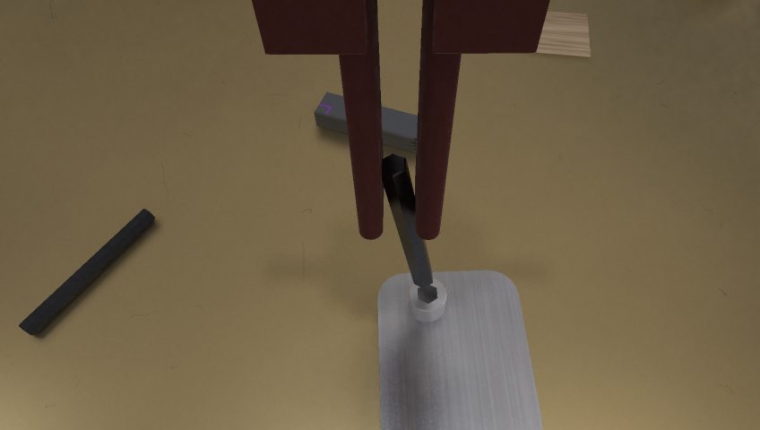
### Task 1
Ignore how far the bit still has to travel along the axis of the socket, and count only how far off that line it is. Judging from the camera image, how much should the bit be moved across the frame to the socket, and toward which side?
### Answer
2 mm toward the right

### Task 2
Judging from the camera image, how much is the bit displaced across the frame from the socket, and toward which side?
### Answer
2 mm toward the left

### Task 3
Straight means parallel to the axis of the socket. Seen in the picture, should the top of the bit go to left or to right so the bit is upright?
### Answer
right

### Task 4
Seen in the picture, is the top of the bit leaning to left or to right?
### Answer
left

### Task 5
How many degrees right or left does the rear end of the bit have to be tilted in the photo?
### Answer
8.3° right.

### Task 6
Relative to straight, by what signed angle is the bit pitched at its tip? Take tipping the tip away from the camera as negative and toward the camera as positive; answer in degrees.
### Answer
-3.3°

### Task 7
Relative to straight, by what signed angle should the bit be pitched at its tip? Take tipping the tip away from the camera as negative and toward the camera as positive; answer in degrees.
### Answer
+3.3°
